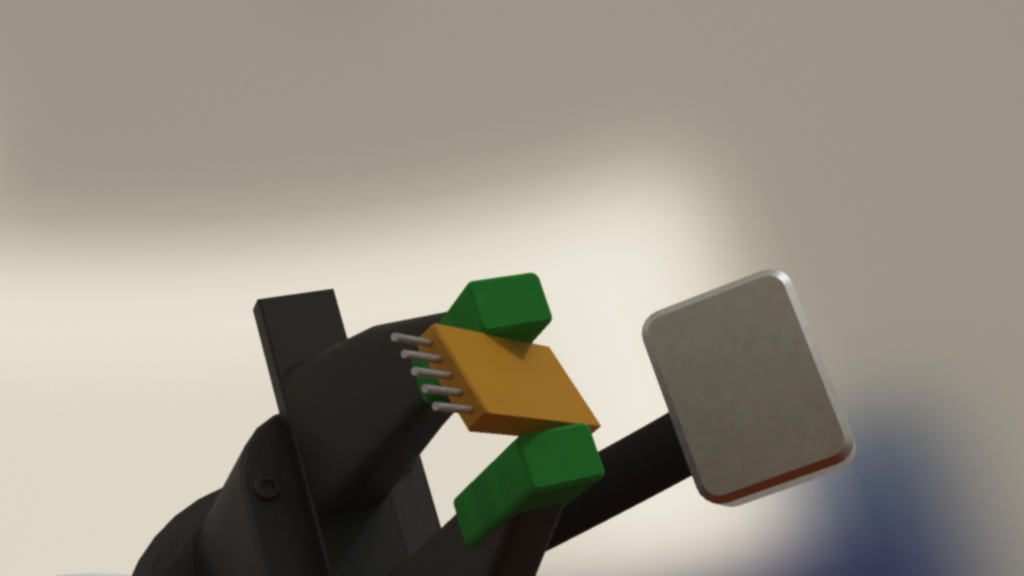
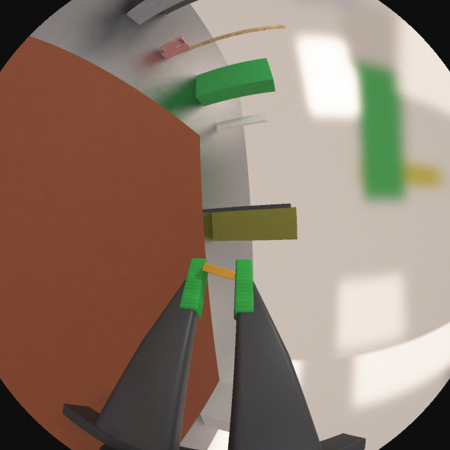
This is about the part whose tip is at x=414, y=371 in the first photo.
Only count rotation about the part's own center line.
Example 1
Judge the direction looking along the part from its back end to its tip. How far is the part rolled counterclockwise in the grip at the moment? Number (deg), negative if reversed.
-15.3
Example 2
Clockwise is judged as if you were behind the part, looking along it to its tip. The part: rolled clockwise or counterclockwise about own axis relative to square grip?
Clockwise
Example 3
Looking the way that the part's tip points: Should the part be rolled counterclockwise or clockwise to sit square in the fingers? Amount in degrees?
15.3° counterclockwise
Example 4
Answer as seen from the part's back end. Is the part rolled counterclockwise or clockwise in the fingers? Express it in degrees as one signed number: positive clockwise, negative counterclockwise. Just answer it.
15.3
